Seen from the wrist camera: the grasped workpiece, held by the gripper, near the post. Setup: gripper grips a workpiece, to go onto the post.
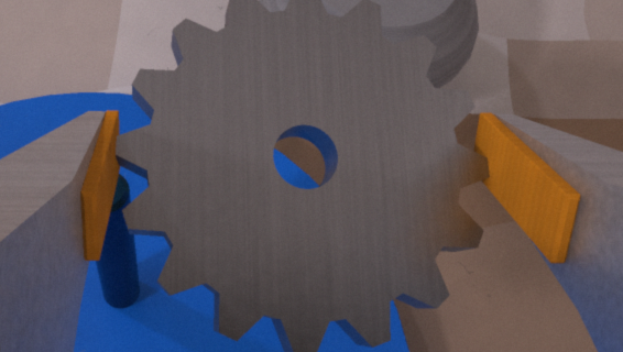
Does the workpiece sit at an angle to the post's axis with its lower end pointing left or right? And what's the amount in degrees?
Left, 3 deg
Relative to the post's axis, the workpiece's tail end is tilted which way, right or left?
Right
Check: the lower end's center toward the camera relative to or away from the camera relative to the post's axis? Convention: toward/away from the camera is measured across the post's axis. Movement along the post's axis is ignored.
Toward
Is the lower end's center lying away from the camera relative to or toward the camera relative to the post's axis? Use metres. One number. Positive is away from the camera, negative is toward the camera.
-0.0033
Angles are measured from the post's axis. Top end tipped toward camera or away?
toward
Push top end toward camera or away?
away
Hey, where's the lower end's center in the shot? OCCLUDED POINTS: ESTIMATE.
[295, 166]
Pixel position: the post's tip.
[104, 189]
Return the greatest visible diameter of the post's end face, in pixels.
39 px
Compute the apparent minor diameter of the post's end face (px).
34 px
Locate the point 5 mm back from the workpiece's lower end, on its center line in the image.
[301, 160]
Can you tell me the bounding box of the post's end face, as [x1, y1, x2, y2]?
[85, 172, 124, 206]
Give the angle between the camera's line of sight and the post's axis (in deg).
29 deg
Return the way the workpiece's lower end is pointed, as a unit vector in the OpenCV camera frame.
[-0.07, 0.28, 0.96]
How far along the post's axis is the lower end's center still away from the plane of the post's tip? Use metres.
0.0168 m
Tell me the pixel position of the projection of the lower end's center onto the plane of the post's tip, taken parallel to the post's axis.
[281, 215]
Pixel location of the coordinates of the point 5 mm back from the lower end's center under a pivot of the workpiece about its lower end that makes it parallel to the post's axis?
[299, 149]
